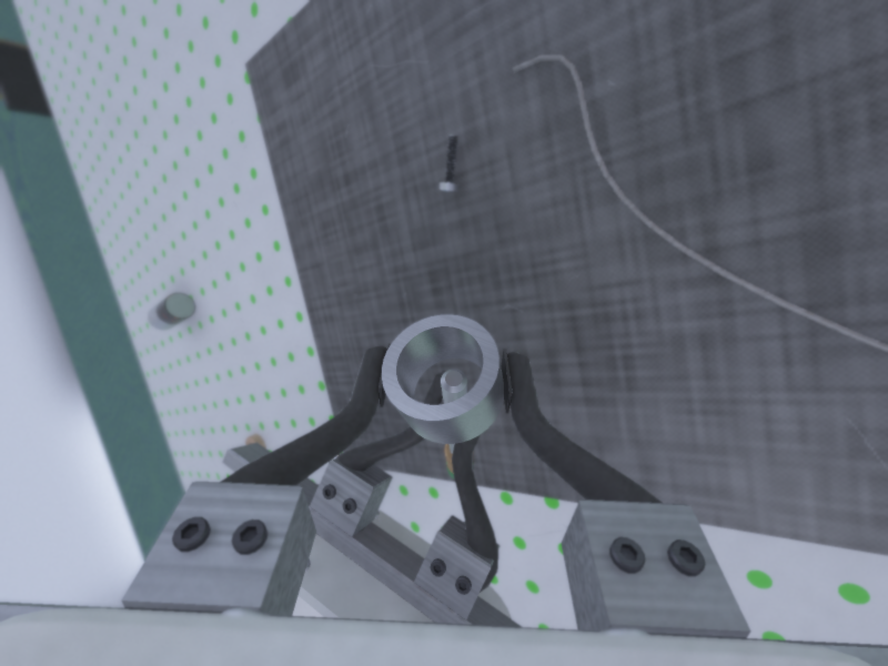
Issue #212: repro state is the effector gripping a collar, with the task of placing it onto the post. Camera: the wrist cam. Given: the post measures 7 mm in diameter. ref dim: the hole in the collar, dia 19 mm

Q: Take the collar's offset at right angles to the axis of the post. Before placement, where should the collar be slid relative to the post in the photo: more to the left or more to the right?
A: It should be slid more to the right.
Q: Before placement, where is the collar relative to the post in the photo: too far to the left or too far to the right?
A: It's too far to the left.
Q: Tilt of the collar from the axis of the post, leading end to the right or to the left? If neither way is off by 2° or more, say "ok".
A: Right
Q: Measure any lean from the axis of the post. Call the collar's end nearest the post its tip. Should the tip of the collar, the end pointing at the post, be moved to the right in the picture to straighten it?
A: No
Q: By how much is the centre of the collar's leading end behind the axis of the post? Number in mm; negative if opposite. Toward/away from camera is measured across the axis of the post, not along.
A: -5.9
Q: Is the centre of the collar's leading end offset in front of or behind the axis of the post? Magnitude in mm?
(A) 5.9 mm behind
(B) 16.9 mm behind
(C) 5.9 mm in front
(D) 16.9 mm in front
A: C
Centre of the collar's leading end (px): (451, 392)
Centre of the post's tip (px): (453, 378)
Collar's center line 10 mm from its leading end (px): (443, 373)
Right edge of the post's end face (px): (462, 377)
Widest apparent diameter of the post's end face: 17 px
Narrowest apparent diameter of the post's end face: 16 px
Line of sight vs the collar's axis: 27°
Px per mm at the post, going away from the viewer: 3.4
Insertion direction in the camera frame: [0.05, 0.55, 0.83]
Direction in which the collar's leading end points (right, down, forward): [0.20, 0.55, 0.81]
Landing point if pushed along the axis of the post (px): (452, 399)
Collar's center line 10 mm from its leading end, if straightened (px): (450, 373)
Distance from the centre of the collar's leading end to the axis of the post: 6.0 mm
